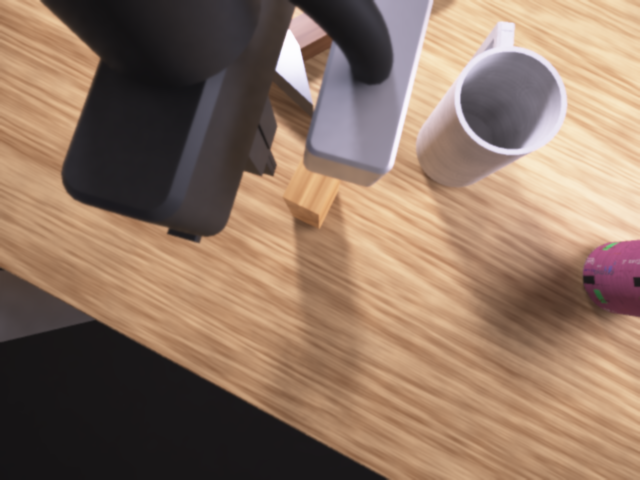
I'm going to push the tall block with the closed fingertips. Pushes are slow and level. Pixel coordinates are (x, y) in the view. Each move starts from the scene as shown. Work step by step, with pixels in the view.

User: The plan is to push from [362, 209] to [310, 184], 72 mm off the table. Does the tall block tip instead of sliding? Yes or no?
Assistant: Center of mass: [314, 192]
The push is 72 mm up, and the edge of the base is 14 mm past the center of mass.
Tipping takes table friction over about 0.2, and most tables have more.
Answer: Yes

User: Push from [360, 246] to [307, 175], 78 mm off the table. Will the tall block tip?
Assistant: Center of mass: [314, 192]
The push is 78 mm up, and the edge of the base is 16 mm past the center of mass.
Tipping takes table friction over about 0.2, and most tables have more.
Answer: Yes
